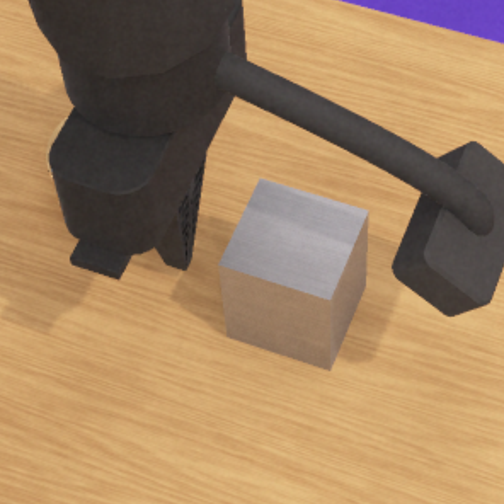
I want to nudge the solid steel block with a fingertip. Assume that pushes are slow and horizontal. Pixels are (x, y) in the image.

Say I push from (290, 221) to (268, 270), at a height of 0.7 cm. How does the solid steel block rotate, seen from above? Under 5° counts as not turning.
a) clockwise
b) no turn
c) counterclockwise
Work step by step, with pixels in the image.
In the image, it goes mostly down.
The center of mass is at (295, 275). Projected to the push's height, it's at (296, 303).
The push's line passes left of the center of mass.
Pushing down, left of the center of mass, turns it counterclockwise.
Answer: c
